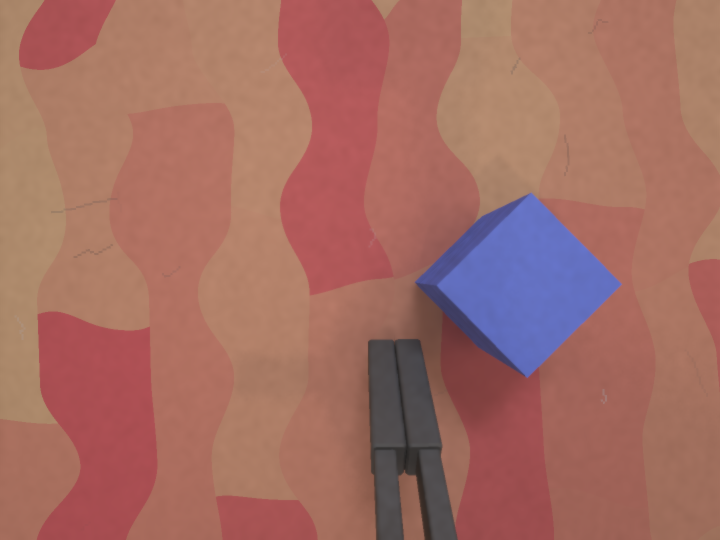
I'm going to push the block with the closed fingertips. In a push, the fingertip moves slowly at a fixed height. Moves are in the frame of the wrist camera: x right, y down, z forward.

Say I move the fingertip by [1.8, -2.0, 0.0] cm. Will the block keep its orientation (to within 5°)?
No

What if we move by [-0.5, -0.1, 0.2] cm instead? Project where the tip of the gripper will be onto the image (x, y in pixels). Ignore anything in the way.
[376, 349]
